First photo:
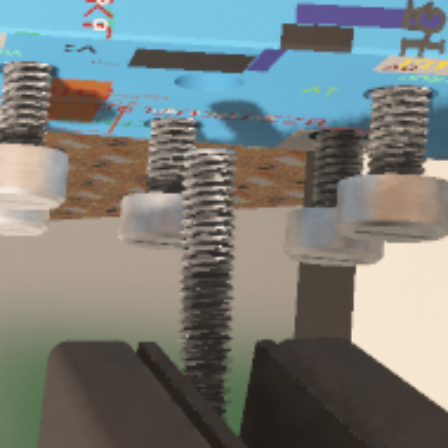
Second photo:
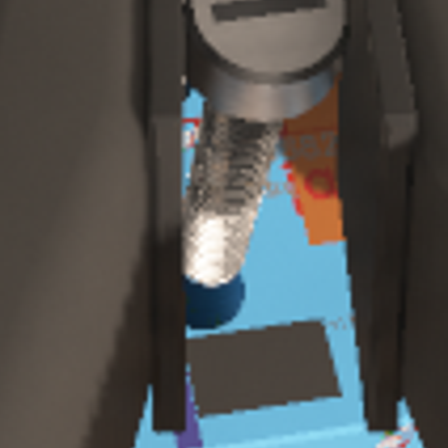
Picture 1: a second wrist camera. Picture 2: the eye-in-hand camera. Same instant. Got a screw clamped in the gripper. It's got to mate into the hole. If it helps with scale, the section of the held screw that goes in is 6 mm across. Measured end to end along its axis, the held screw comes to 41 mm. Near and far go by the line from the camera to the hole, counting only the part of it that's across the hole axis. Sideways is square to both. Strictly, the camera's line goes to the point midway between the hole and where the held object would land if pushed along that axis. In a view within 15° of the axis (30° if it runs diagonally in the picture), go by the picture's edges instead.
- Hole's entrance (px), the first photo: (208, 82)
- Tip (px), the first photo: (210, 153)
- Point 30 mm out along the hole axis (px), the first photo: (188, 334)
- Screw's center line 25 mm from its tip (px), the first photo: (204, 367)
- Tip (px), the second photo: (209, 253)
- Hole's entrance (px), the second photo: (201, 288)
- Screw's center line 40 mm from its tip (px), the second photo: (267, 11)
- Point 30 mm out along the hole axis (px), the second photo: (260, 131)
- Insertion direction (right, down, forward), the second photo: [-0.12, 0.55, 0.83]
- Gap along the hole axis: 8.6 mm
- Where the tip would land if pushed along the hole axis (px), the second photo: (194, 294)
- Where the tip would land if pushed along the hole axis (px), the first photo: (215, 81)
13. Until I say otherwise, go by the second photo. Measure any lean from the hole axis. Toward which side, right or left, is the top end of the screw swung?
left
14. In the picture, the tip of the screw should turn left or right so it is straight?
left
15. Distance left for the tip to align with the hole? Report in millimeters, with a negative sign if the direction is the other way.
-0.4
